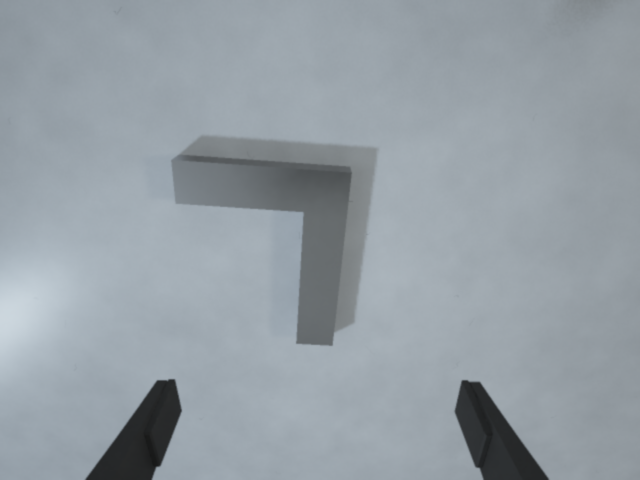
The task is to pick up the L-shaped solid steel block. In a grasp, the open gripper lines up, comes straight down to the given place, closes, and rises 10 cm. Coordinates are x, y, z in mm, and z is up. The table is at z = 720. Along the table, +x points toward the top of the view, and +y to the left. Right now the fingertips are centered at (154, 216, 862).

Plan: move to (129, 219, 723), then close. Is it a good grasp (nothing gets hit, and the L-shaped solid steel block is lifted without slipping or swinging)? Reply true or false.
true
